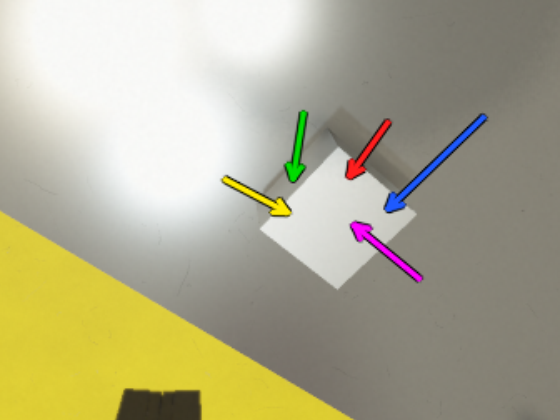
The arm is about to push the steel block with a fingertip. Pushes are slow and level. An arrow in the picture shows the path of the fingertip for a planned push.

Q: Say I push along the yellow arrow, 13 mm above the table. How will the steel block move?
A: It slides, and turns counterclockwise by about 25° (seen from above).
